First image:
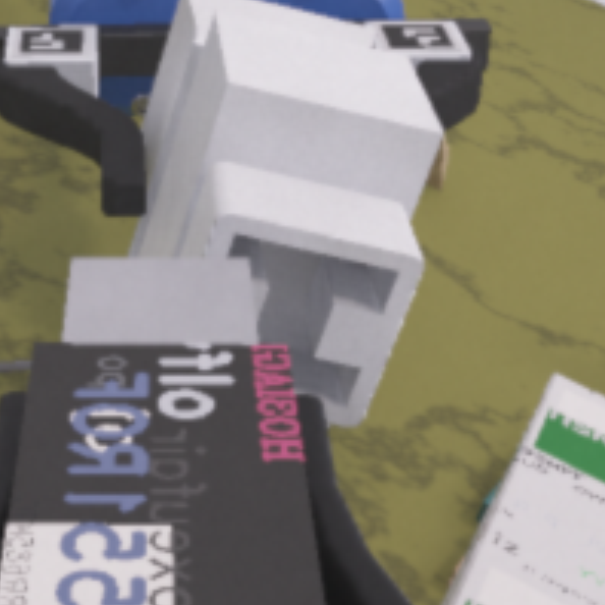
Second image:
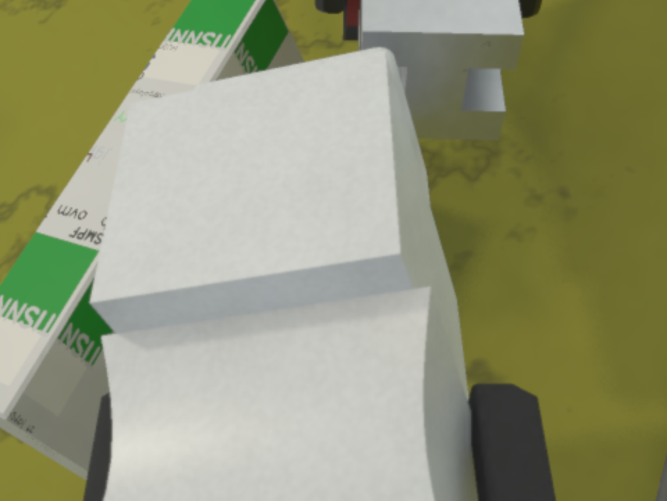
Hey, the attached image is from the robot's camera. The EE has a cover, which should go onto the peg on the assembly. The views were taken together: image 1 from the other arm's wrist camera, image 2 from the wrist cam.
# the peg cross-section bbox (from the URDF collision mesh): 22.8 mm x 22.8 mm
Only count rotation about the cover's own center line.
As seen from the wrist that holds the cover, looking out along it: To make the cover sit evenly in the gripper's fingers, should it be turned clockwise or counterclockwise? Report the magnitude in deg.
Clockwise, 15°

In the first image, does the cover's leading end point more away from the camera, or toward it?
Toward

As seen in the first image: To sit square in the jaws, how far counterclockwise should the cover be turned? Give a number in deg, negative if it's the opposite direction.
15

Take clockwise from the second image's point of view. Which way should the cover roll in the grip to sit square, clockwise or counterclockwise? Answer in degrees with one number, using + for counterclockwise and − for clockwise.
-15

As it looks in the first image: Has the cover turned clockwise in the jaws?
Yes
